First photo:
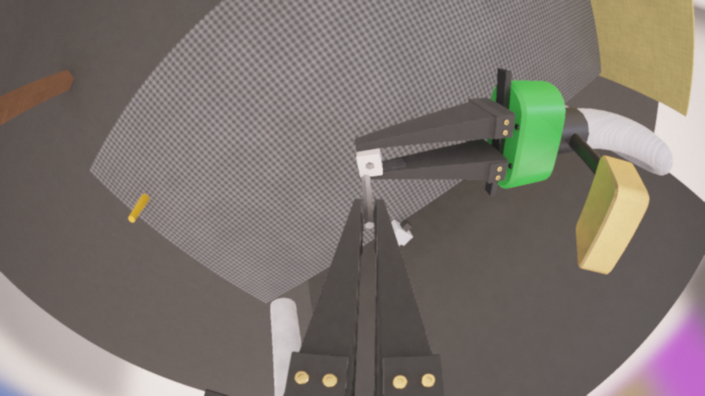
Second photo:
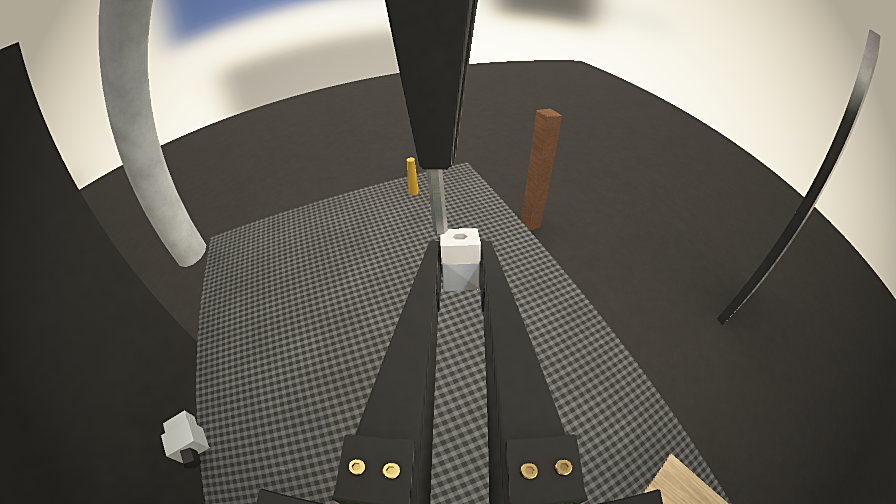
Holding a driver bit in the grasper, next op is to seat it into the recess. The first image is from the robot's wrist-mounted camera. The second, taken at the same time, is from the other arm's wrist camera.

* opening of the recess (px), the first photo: [369, 166]
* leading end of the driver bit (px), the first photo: [365, 177]
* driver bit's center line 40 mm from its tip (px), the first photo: [369, 217]
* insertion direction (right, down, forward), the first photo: [0.06, -0.62, 0.79]
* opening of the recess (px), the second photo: [459, 236]
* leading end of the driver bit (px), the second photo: [440, 231]
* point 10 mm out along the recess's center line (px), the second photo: [459, 214]
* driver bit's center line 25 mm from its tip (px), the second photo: [435, 178]
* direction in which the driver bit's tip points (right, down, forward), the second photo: [0.08, 0.84, 0.54]
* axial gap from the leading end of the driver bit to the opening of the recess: 0 mm
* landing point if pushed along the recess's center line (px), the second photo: [440, 232]
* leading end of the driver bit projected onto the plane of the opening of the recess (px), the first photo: [365, 176]

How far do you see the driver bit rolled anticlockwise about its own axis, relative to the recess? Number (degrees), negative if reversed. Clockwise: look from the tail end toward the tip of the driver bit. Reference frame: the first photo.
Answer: 0

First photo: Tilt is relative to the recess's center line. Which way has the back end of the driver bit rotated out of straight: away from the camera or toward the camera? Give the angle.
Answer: Away from the camera, 2°

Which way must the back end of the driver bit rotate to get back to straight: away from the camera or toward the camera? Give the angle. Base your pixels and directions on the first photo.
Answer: Toward the camera, 2°

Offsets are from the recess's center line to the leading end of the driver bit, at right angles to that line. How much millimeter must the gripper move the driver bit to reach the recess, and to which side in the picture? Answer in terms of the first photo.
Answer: 3 mm to the right

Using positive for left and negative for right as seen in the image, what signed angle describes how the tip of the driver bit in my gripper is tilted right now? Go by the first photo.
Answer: 4°

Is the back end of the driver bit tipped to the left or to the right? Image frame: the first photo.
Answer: right

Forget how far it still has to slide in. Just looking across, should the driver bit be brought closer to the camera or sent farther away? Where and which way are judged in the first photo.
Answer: closer

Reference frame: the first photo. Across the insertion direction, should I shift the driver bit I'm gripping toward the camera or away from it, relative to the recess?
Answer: I should shift it toward the camera.

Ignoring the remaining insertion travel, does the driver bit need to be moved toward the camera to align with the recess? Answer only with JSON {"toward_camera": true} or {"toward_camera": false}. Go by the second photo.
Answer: {"toward_camera": true}

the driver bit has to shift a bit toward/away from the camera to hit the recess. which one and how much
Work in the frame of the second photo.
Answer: toward, 4 mm

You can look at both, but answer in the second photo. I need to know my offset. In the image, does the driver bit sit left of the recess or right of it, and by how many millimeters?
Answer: Left of it, 8 mm
